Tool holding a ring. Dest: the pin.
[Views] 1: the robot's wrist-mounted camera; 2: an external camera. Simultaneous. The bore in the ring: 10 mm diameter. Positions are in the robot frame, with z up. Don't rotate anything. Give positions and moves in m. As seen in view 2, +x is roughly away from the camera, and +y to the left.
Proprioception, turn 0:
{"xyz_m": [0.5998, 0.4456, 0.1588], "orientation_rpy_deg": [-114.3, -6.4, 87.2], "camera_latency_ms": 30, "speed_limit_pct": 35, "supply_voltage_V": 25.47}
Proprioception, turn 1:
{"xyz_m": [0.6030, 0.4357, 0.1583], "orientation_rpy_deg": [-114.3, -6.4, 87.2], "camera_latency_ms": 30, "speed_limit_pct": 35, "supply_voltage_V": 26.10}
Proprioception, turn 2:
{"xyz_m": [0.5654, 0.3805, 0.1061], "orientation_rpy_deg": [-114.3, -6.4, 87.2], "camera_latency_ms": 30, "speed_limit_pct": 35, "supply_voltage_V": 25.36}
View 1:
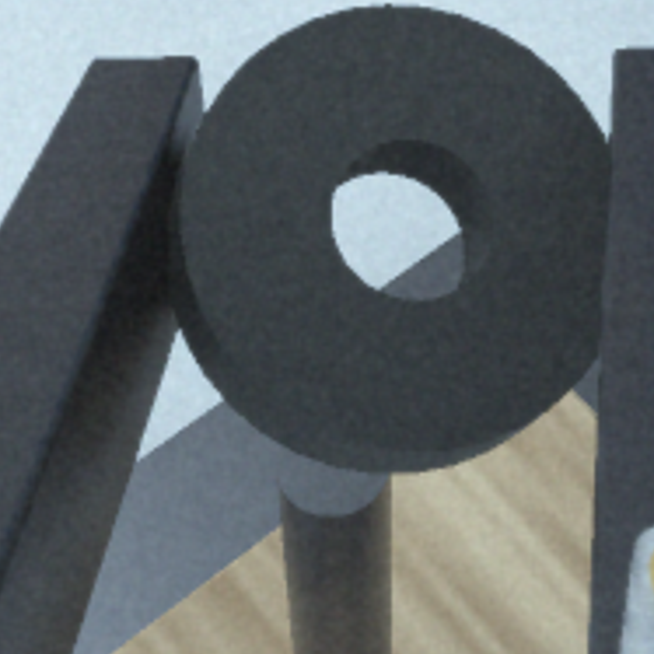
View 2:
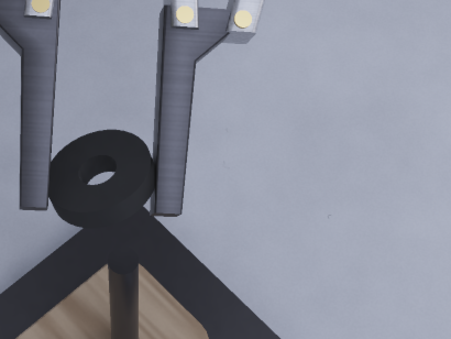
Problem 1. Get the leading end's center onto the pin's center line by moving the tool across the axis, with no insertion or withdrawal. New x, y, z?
[0.5621, 0.3763, 0.1061]

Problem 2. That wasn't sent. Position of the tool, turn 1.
[0.6030, 0.4357, 0.1583]
